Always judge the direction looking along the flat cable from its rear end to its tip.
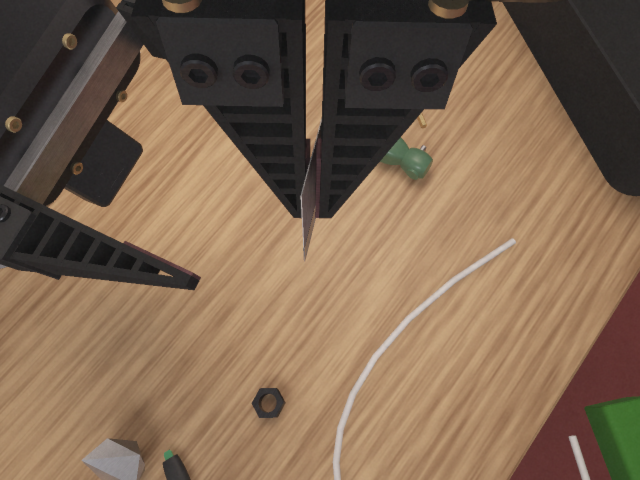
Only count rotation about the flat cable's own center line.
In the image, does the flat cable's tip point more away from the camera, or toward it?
away

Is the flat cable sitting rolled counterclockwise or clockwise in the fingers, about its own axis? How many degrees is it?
clockwise, 12°
